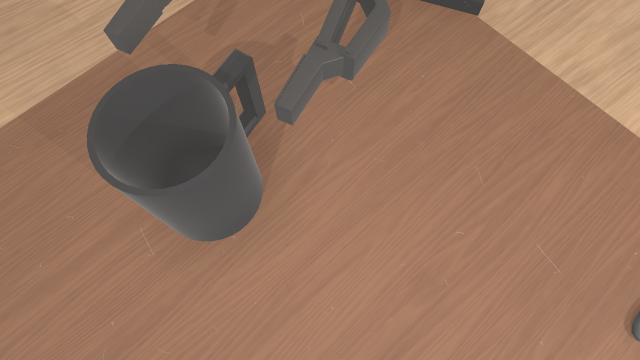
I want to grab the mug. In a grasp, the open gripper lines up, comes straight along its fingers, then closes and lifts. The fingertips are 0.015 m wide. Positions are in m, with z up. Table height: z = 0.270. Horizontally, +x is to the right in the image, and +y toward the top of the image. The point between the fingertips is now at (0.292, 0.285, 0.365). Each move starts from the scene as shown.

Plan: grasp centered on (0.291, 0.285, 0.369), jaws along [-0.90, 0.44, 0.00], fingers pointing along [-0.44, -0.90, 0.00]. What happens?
It slips out as the fingers close.

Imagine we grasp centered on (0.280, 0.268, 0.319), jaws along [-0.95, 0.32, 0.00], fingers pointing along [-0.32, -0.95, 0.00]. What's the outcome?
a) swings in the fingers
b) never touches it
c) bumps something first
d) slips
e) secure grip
e

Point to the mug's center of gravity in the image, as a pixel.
(200, 159)

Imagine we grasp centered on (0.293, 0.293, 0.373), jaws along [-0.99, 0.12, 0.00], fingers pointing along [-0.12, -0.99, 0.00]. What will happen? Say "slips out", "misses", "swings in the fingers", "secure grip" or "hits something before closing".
misses

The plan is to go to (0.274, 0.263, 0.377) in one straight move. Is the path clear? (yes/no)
yes

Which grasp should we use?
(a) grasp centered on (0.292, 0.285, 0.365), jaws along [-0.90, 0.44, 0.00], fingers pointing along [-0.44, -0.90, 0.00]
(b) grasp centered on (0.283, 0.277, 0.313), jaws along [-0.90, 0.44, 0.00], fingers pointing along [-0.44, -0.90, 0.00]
(b)

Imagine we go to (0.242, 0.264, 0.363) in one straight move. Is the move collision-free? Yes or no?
No

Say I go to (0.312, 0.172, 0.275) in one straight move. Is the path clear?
No

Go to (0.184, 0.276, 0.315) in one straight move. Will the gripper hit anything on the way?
Yes
